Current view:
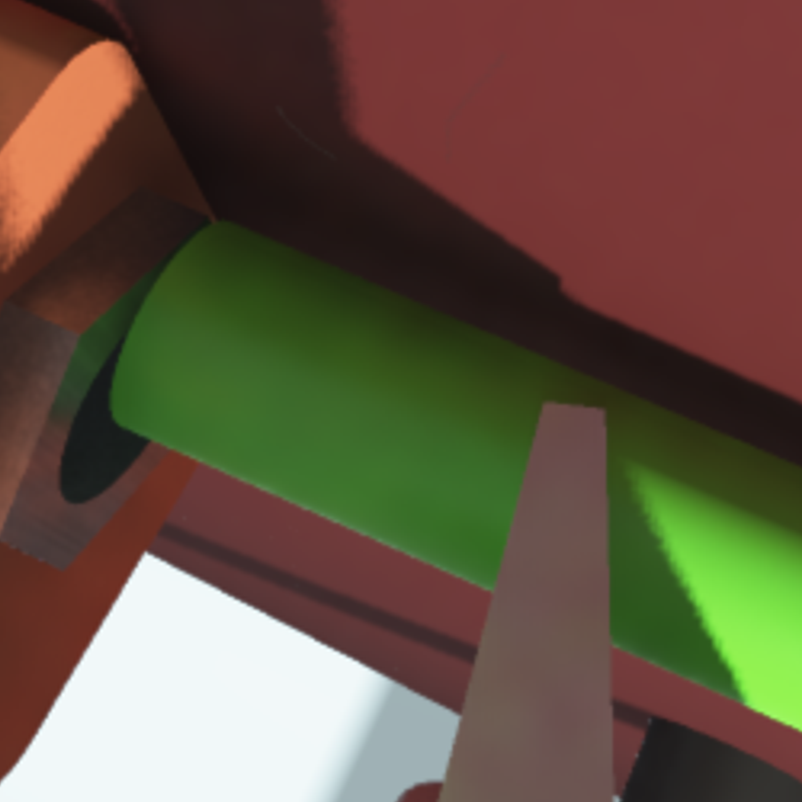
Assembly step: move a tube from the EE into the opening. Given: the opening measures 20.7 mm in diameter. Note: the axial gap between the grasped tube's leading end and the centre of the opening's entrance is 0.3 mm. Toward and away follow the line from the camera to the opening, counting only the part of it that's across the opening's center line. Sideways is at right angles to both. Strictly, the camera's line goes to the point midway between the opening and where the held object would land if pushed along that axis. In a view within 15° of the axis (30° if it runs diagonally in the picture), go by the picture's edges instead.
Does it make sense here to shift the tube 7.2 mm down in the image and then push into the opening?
Yes. It's already straight, so go ahead.

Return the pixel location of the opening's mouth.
(135, 394)

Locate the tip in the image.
(179, 322)

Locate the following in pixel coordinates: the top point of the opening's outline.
(194, 290)

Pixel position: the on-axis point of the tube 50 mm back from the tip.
(682, 542)

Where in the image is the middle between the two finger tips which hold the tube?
(566, 453)

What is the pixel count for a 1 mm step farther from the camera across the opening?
4.0

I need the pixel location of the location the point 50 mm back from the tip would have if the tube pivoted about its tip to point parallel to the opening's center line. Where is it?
(679, 551)

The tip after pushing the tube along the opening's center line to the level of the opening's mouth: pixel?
(176, 320)

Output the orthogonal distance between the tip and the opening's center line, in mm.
7.2 mm
